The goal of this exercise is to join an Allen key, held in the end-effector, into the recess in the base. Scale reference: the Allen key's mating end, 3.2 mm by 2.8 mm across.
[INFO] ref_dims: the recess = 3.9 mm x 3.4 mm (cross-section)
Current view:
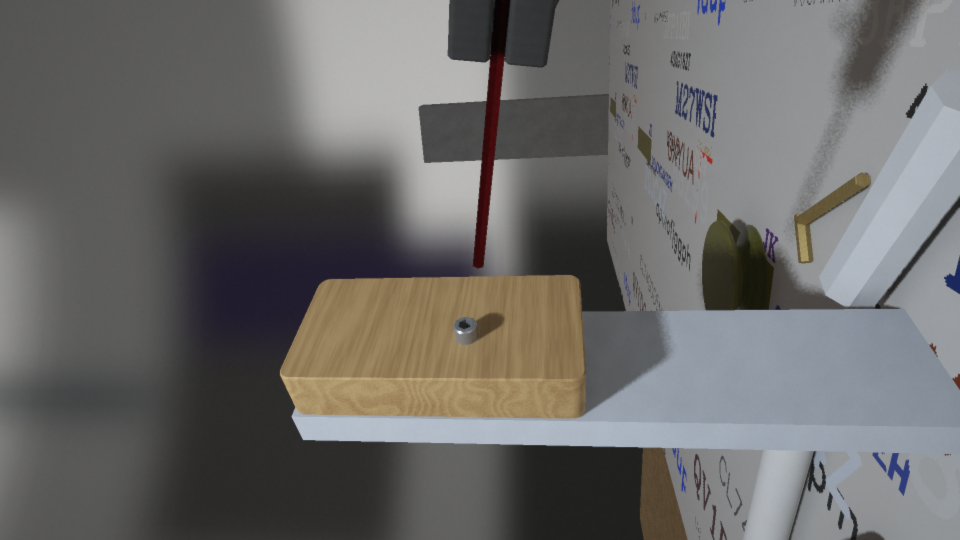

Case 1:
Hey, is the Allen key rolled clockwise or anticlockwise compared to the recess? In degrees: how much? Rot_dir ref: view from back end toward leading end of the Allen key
Can't tell exactly from this view: somewhere between 16 degrees clockwise and 14 degrees anticlockwise. A closer look or another angle would help.

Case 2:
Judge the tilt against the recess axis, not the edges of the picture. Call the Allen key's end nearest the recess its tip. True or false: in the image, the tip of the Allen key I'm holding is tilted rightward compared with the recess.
False

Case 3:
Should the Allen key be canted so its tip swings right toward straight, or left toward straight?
Right

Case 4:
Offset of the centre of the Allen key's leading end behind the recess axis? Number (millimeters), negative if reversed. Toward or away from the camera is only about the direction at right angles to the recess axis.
-1.6

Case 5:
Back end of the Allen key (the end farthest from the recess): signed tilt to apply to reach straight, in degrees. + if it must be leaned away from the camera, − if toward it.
4°

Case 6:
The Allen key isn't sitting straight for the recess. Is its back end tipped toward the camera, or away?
Toward

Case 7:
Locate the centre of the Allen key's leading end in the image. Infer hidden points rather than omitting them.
(478, 265)

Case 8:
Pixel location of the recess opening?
(464, 324)

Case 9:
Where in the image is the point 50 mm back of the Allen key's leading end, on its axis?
(495, 76)

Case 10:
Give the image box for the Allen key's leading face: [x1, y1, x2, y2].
[472, 261, 483, 269]

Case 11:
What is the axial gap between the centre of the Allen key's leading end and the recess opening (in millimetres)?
21.6 mm

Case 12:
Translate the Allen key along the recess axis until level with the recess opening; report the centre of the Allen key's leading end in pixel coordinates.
(485, 325)

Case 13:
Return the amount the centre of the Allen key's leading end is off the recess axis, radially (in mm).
6.0 mm

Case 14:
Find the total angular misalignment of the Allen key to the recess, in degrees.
10 degrees
